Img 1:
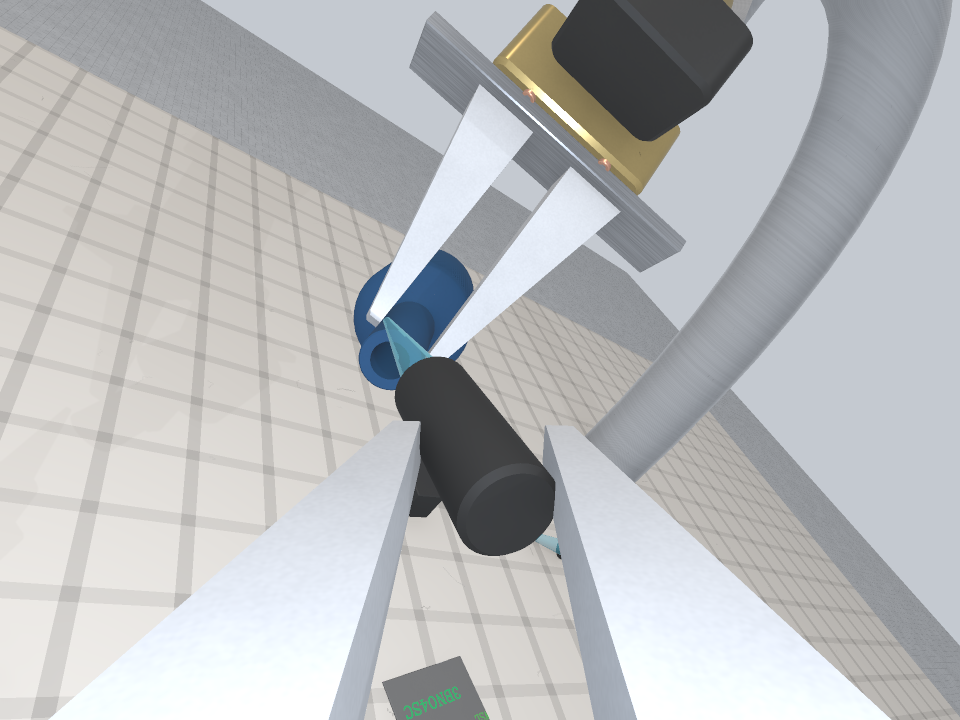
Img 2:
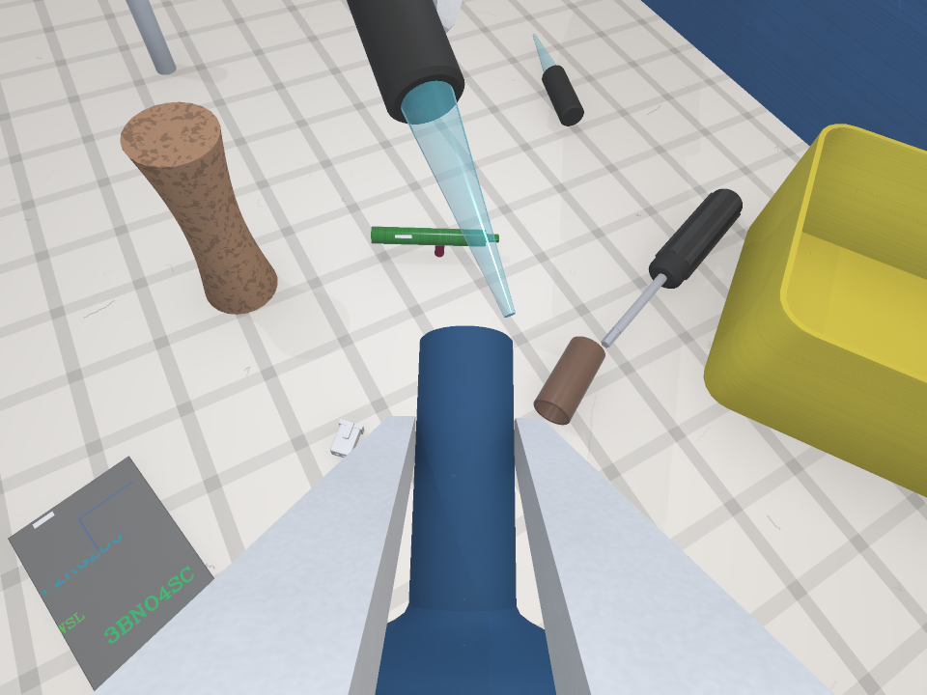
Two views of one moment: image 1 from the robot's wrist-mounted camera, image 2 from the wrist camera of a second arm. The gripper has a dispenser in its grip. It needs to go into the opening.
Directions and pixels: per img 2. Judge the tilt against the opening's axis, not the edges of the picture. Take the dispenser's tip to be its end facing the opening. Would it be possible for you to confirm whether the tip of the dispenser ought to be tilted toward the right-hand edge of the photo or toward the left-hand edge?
It ought to be tilted toward the left-hand edge.
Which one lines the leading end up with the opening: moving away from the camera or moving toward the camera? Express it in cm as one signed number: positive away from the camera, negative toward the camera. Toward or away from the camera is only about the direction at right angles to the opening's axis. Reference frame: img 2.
0.84
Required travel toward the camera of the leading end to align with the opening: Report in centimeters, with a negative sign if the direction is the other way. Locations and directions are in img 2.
-0.84
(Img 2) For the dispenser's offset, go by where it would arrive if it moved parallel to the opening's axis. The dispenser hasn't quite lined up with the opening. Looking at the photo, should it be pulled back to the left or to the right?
It should be pulled back to the left.
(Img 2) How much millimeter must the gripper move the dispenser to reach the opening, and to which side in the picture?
7.8 mm to the left
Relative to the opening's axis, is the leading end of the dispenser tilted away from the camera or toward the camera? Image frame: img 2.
Away
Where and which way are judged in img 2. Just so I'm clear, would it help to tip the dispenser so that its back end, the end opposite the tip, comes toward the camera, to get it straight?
No
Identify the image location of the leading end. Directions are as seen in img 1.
(387, 320)
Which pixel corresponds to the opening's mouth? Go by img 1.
(390, 360)
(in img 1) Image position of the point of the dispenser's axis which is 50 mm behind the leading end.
(440, 404)
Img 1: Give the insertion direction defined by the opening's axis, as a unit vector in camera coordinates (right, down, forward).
[0.00, -0.26, 0.96]
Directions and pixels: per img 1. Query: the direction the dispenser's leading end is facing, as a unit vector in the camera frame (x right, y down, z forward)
[-0.34, -0.38, 0.86]
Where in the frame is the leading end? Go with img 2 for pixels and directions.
(509, 315)
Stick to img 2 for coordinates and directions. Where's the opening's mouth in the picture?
(466, 341)
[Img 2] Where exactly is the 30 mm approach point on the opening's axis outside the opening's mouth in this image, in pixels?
(468, 201)
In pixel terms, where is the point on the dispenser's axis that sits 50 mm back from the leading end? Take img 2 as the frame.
(416, 73)
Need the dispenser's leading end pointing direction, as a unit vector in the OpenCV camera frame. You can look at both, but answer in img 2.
[0.34, 0.92, -0.18]
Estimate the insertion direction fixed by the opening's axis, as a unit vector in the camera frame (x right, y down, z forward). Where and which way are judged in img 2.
[-0.02, 0.95, -0.32]
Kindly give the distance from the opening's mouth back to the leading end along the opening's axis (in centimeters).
0.19 cm
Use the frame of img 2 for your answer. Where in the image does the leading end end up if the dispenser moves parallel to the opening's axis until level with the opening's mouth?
(510, 325)
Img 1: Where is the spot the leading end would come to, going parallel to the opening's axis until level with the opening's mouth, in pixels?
(388, 319)
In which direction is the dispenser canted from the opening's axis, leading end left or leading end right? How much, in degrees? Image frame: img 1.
Left, 20°
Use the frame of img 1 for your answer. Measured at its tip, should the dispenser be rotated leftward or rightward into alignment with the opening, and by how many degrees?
Rightward, 20°
